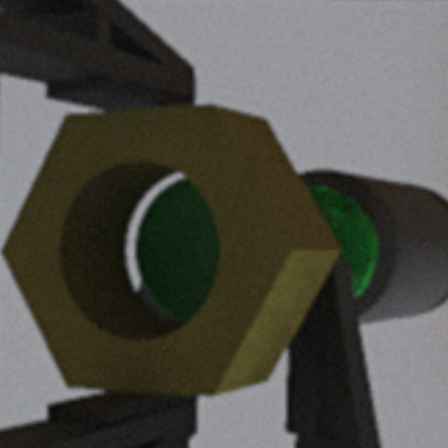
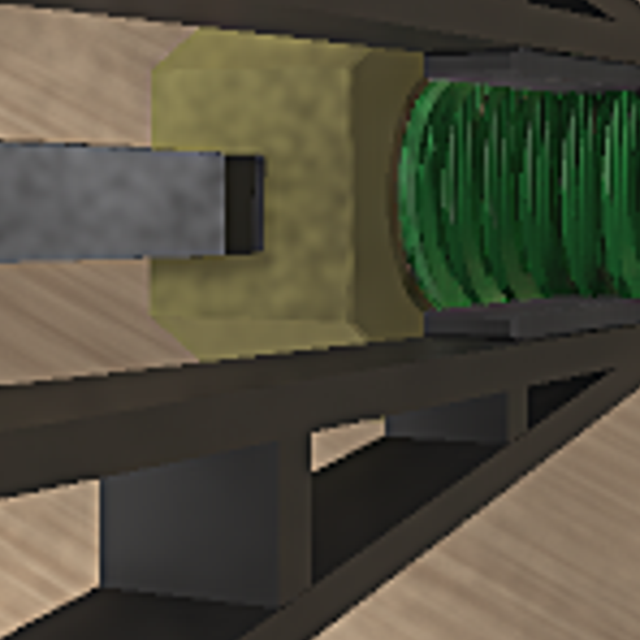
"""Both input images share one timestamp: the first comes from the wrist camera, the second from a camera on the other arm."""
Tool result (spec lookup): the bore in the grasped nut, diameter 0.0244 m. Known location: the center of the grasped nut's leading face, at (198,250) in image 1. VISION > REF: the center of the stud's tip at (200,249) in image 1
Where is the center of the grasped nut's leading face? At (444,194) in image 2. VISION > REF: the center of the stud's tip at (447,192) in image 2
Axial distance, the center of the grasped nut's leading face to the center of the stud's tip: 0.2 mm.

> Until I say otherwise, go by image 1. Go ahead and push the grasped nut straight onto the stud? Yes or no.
Yes. It's lined up and straight, so push it straight on.
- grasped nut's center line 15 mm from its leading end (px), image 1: (154,250)
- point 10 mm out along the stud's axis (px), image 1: (171,249)
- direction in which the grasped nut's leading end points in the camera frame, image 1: [0.47, -0.01, 0.88]
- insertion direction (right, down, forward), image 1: [0.48, 0.00, 0.88]
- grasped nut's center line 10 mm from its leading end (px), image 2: (352,193)
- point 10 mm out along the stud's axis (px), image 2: (355,192)
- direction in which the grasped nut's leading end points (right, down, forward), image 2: [0.93, 0.00, -0.36]
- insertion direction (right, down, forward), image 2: [0.93, 0.00, -0.36]
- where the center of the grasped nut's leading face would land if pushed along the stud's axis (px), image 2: (447,194)
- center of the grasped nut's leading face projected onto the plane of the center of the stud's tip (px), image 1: (199,250)
